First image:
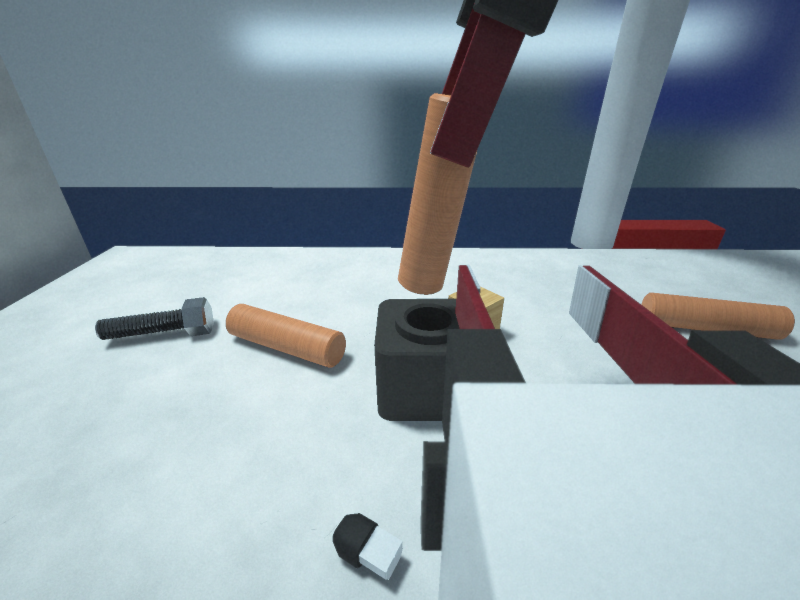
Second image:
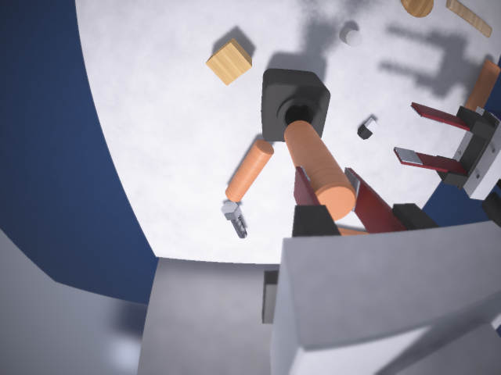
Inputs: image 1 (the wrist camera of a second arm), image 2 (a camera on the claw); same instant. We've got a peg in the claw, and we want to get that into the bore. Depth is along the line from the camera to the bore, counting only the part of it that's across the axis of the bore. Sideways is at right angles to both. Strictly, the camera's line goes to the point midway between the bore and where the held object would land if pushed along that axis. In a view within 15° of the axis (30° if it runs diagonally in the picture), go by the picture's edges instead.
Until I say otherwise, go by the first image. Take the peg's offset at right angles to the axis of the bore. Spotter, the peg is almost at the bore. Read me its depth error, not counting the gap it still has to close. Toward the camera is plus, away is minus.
-3.1 mm
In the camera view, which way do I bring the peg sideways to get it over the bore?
To the right
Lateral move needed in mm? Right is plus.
7.1 mm
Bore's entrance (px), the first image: (429, 316)
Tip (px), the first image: (419, 284)
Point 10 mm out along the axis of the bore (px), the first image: (429, 304)
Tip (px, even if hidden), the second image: (299, 134)
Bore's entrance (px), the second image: (299, 118)
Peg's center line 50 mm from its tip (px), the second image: (310, 157)
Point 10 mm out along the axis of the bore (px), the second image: (301, 122)
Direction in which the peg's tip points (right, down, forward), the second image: [-0.02, -0.57, 0.82]
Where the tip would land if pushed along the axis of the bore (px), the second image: (295, 123)
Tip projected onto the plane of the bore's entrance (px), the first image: (419, 313)
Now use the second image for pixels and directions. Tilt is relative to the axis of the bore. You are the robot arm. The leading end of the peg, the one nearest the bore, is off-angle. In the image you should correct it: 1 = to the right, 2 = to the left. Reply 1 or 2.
1
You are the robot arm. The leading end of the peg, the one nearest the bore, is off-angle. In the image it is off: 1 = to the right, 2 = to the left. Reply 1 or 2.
2
